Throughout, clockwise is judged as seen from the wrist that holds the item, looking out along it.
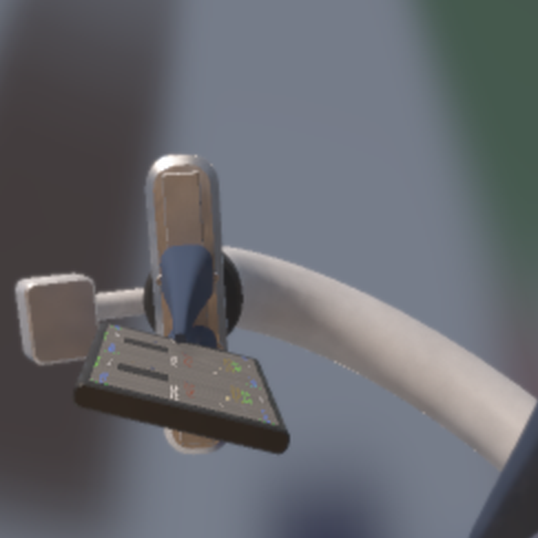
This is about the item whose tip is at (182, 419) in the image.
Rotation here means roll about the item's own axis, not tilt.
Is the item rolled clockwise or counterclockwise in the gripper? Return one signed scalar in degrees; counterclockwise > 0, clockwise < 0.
+18
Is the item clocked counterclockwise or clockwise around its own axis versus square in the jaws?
Counterclockwise
